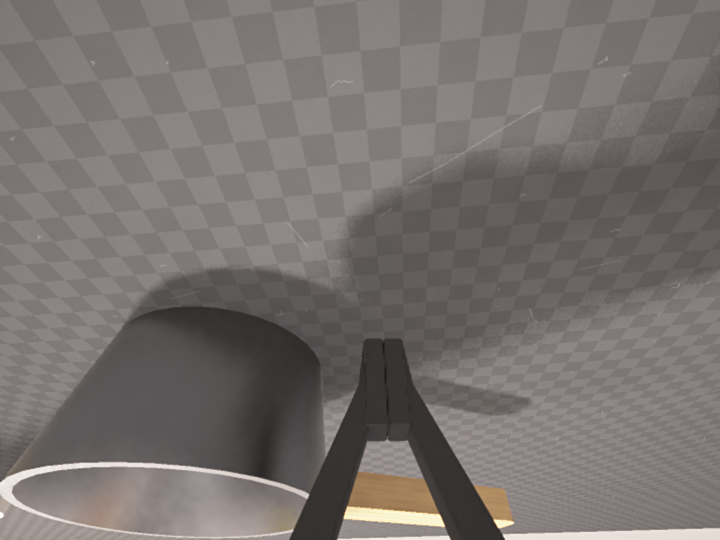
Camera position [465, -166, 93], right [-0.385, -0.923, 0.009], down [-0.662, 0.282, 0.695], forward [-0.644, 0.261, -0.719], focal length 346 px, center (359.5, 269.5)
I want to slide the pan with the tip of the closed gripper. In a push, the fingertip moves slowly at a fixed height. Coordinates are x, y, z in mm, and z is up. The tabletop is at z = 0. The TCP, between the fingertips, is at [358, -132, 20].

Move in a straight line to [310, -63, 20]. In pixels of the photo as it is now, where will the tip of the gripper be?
[289, 425]

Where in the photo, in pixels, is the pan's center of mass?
[224, 419]

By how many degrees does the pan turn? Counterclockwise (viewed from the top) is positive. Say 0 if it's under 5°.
-33

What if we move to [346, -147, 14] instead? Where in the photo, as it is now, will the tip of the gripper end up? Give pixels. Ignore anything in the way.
[427, 342]

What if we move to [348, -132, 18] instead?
[390, 356]
